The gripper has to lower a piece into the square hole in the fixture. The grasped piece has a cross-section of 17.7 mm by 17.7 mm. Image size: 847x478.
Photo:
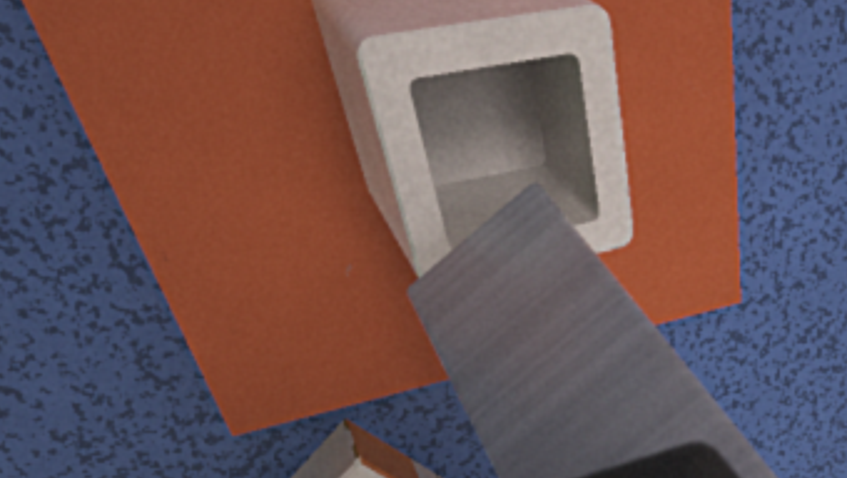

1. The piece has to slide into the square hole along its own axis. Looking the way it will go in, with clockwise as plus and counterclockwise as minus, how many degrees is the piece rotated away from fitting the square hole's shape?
-28.7°

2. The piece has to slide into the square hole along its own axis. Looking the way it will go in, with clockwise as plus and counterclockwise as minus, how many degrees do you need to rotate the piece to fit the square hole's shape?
+28.7°

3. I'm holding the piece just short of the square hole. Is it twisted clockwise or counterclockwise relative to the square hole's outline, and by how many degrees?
Counterclockwise, 28.7 degrees.

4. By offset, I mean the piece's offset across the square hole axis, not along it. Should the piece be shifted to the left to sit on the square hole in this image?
No

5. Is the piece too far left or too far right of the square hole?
left

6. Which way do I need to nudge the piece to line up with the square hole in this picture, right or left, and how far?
Right, 4 mm

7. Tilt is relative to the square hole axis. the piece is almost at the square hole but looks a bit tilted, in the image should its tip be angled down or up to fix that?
its tip should be angled down.

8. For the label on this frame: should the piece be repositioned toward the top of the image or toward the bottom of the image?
Top
